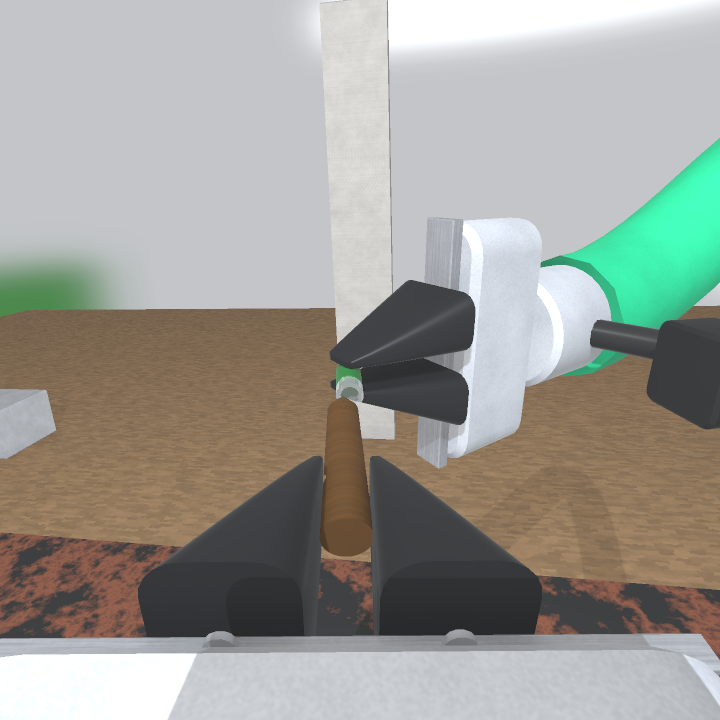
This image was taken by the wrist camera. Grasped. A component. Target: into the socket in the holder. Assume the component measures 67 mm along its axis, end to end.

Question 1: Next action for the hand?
Shift the component 2.7 mm to the right and 2.1 mm nearer to the camera. Then slide it straight in.
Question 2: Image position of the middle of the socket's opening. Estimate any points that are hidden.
(349, 395)
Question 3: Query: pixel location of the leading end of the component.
(342, 404)
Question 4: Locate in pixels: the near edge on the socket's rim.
(349, 387)
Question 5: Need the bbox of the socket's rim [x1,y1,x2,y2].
[340, 387, 359, 404]
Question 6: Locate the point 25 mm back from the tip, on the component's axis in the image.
(343, 440)
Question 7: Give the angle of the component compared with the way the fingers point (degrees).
4
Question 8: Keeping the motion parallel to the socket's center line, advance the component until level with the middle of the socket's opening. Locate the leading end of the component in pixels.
(342, 401)
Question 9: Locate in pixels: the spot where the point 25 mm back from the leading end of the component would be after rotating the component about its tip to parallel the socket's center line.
(343, 440)
